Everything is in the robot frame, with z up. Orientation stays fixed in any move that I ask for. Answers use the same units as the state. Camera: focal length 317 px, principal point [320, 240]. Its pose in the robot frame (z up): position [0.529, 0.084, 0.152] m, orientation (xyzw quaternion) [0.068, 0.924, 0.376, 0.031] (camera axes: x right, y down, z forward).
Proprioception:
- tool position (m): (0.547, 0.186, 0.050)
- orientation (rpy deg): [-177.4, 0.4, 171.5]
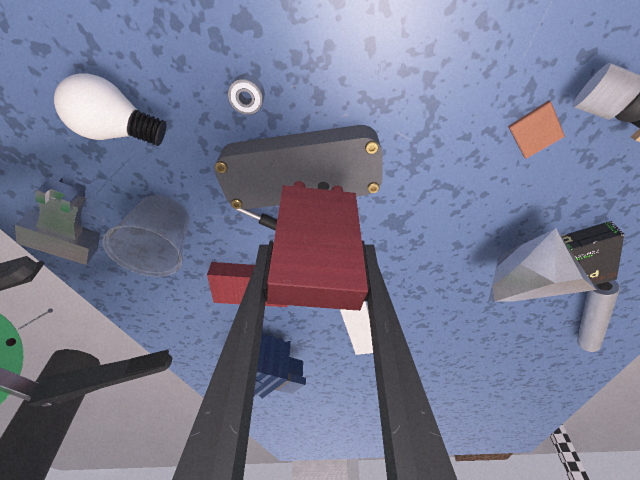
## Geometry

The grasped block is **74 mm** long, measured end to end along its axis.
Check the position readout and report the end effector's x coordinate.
0.547
